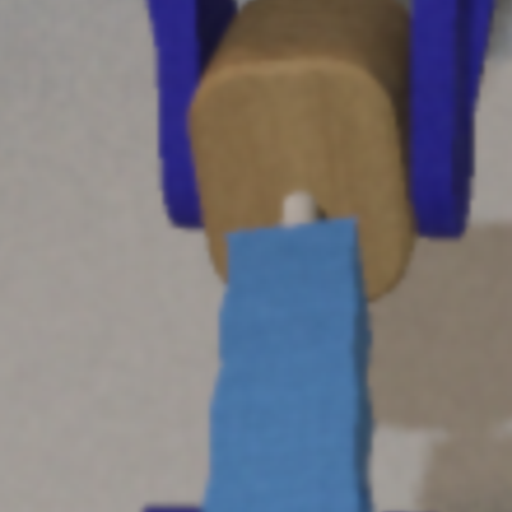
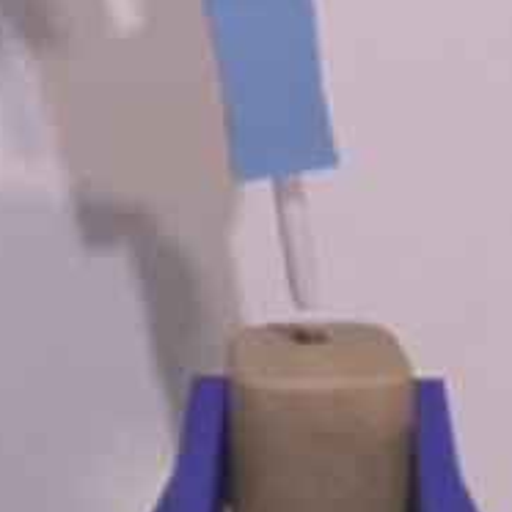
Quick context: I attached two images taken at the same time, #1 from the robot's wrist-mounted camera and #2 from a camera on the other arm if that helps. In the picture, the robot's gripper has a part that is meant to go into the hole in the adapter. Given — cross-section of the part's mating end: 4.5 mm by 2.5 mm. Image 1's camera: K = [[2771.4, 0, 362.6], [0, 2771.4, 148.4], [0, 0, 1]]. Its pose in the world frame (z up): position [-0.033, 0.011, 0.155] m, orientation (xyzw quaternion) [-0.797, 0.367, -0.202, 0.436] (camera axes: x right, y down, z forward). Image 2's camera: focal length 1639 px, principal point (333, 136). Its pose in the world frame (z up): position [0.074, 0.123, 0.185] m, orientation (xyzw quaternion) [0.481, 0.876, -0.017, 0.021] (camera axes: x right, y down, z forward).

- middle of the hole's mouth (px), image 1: (309, 233)
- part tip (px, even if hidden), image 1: (302, 215)
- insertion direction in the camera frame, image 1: [0.14, -0.41, 0.90]
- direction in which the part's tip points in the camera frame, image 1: [-0.01, -0.36, 0.93]
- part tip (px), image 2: (306, 304)
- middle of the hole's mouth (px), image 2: (310, 337)
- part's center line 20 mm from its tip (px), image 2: (269, 80)
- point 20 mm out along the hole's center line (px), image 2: (308, 115)
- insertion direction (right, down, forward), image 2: [0.01, 0.99, 0.13]
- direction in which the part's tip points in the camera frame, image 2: [0.15, 0.97, 0.18]
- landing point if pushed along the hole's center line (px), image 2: (307, 347)
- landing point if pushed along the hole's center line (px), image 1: (310, 193)
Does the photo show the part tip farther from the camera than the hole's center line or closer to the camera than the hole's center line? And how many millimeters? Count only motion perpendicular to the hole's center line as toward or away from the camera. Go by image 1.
closer, 3.1 mm
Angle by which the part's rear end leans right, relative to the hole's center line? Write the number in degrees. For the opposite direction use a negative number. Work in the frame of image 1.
6.9
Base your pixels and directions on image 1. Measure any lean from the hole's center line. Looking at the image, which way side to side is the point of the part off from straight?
Left
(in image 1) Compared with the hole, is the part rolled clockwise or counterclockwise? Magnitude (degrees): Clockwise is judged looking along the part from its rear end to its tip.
counterclockwise, 0.3°
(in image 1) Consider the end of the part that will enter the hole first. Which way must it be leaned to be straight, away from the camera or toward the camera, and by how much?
Toward the camera, 5.7°
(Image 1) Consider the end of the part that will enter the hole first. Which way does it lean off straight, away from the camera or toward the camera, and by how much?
Away from the camera, 5.7°
